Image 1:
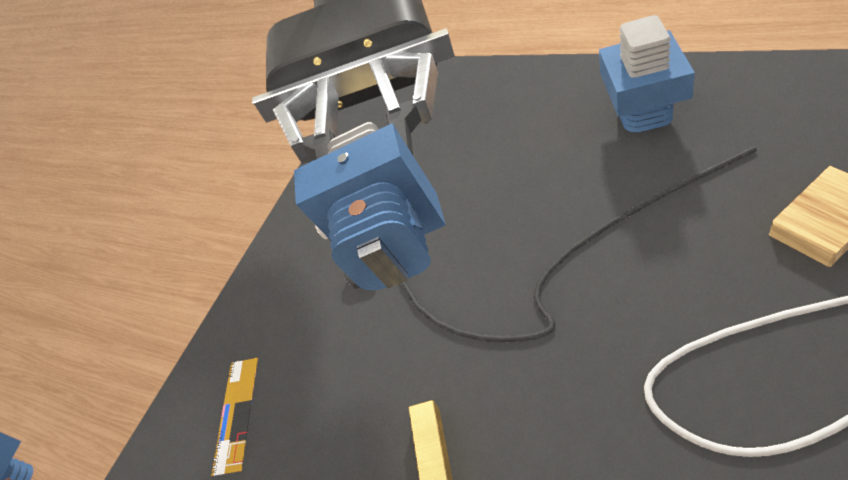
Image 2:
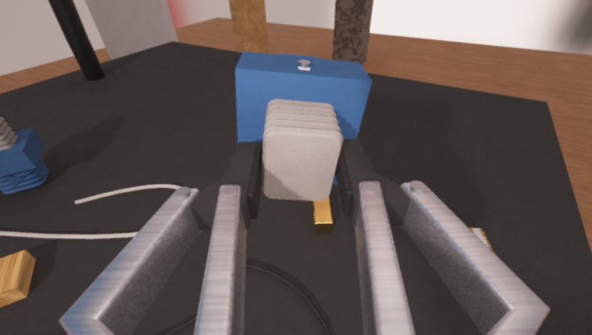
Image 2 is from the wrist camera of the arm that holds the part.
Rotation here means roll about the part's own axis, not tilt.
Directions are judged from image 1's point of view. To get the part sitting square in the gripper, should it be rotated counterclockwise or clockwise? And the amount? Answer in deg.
7.3° clockwise

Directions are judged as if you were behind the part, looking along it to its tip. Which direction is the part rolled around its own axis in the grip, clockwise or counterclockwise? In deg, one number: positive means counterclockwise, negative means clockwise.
-7.3
